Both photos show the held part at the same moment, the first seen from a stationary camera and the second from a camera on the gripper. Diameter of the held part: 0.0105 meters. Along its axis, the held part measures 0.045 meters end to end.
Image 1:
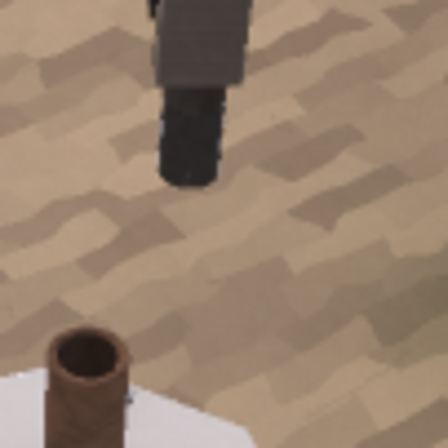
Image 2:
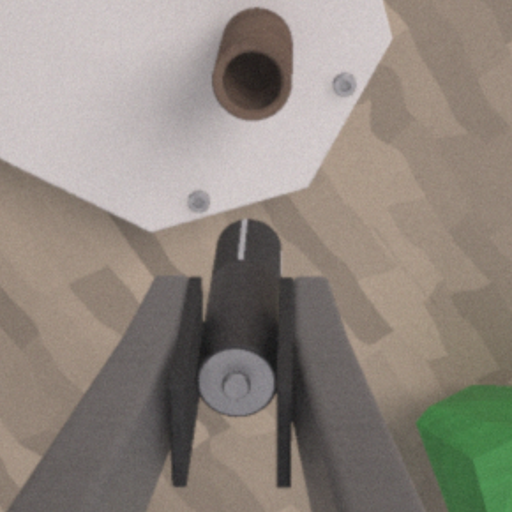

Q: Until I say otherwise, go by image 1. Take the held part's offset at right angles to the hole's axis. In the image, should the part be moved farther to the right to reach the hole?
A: No

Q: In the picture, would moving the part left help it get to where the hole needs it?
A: Yes

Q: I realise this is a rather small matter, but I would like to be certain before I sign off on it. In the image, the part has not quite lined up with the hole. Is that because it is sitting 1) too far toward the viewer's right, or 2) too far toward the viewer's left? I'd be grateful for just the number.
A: 1
